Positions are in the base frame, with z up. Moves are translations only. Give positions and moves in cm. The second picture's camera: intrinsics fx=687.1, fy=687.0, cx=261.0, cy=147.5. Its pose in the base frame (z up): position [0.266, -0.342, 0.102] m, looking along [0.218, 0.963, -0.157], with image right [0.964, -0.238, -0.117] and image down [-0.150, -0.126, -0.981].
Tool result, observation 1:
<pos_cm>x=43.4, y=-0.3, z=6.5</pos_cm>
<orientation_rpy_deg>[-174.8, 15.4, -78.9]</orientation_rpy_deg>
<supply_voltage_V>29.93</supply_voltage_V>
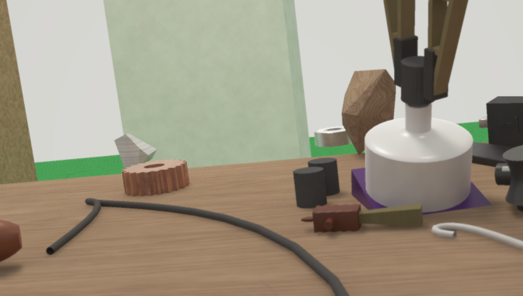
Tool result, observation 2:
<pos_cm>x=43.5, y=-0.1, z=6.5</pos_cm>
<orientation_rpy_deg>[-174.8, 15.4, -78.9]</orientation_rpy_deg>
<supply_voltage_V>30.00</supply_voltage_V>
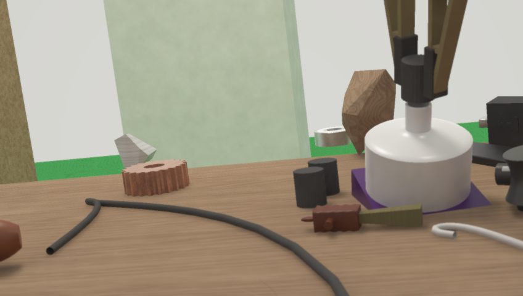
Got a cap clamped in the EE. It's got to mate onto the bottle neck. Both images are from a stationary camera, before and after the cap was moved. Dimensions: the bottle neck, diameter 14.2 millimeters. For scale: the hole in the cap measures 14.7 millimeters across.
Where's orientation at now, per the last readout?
[-174.8, 15.4, -78.9]

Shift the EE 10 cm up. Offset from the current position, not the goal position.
x=0.0, y=0.0, z=10.0

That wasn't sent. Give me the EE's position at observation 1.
x=43.4, y=-0.3, z=6.5
